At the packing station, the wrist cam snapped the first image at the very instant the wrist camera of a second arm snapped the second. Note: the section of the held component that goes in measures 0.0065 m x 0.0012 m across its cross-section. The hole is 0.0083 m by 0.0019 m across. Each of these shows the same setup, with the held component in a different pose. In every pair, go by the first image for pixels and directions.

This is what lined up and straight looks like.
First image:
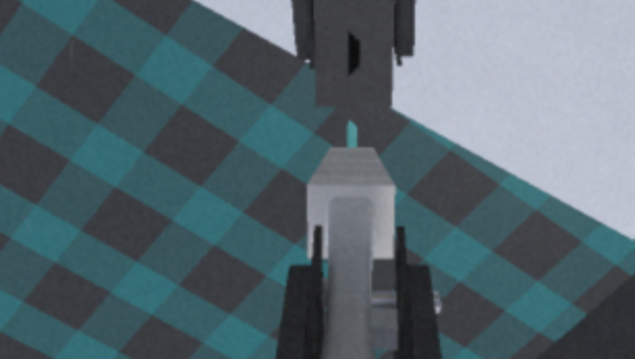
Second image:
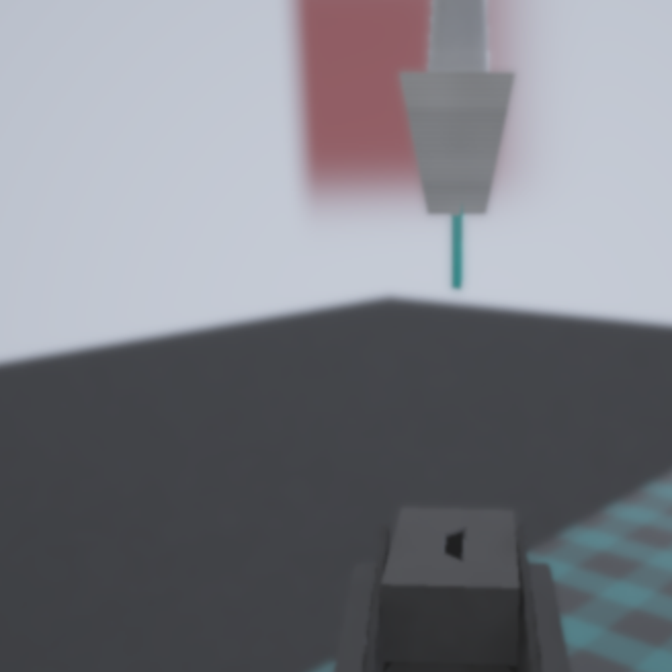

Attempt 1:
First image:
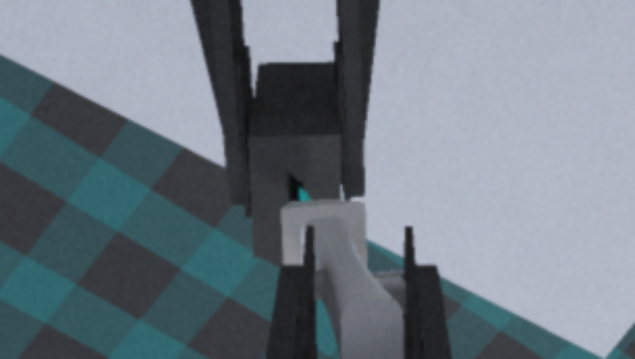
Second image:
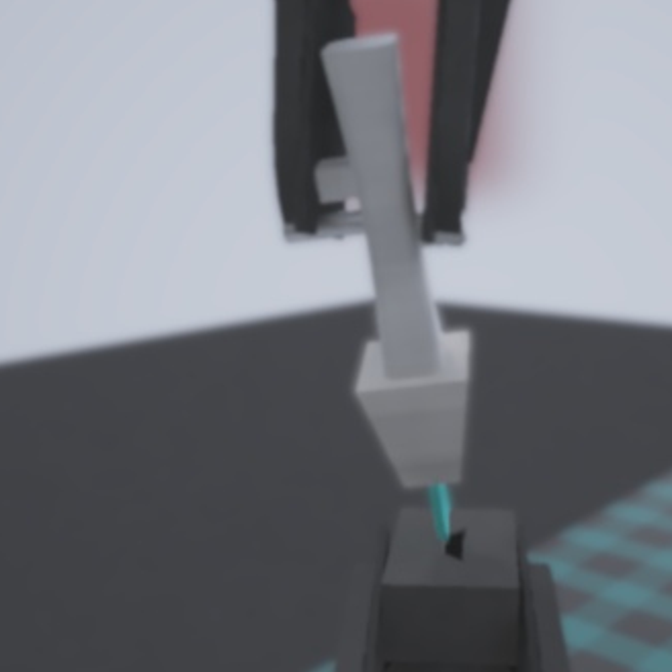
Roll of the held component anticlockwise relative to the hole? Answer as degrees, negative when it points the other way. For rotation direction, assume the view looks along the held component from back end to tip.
0
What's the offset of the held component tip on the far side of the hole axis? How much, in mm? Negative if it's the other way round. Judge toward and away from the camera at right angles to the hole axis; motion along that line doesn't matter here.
1
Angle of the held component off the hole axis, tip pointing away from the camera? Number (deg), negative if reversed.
15
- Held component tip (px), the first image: (304, 208)
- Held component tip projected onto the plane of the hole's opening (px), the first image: (304, 202)
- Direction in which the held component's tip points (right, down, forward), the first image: [-0.19, -0.12, 0.98]
